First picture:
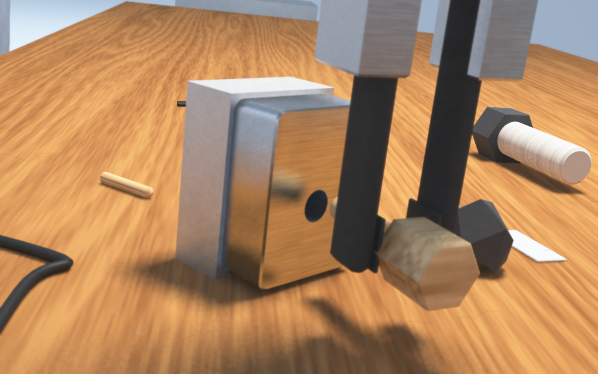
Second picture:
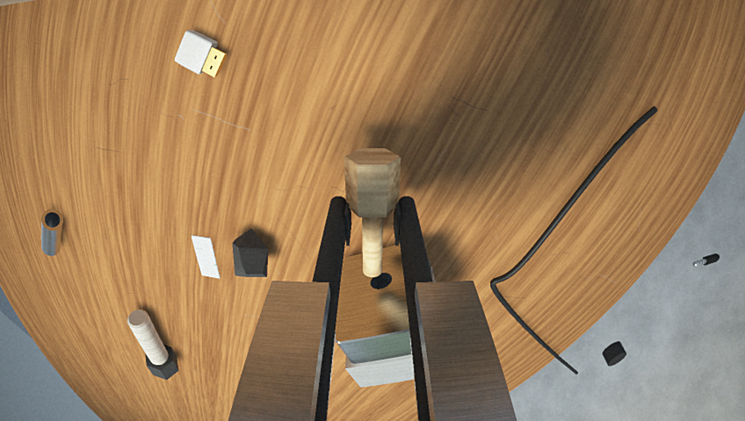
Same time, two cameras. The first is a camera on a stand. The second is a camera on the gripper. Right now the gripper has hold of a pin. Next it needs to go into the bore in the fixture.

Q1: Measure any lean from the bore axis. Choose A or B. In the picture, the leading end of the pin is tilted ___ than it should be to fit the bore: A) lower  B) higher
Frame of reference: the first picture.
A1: B

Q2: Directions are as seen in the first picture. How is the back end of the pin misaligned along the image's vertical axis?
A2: Tilted down

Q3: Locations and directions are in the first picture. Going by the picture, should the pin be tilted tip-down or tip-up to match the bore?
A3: tip-down

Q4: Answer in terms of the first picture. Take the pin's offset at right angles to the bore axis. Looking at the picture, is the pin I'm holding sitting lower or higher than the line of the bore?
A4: higher

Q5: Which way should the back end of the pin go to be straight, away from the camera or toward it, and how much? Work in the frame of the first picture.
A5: Away from the camera, 17 degrees.
